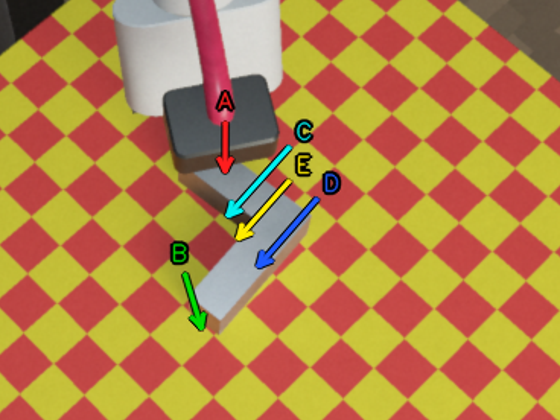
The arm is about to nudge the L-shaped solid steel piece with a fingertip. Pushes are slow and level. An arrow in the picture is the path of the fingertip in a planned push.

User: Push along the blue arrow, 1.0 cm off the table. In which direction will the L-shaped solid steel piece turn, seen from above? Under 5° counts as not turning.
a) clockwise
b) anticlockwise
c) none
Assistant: a
